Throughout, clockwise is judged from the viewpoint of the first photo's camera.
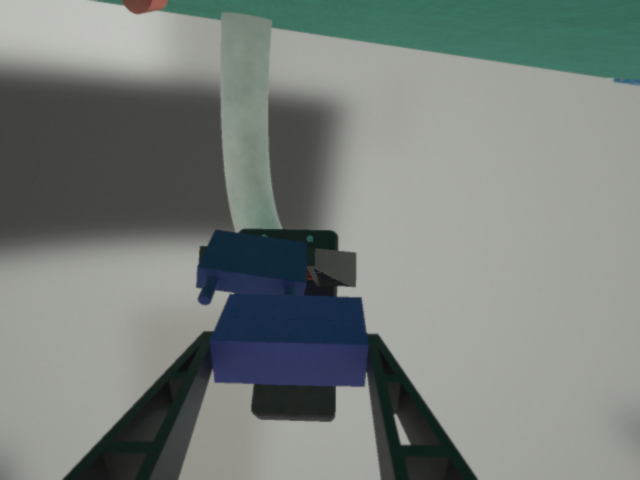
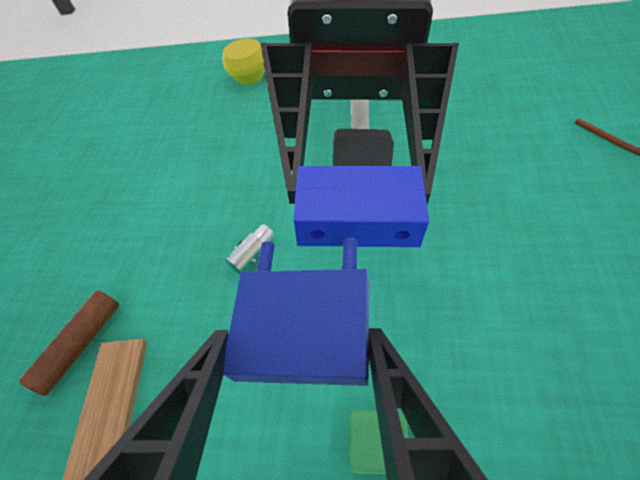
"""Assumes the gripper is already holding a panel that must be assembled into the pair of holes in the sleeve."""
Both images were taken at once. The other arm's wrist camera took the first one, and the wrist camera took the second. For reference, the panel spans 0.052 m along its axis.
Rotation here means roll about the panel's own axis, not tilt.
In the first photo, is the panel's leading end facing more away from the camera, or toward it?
toward

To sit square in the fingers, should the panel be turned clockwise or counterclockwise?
counterclockwise
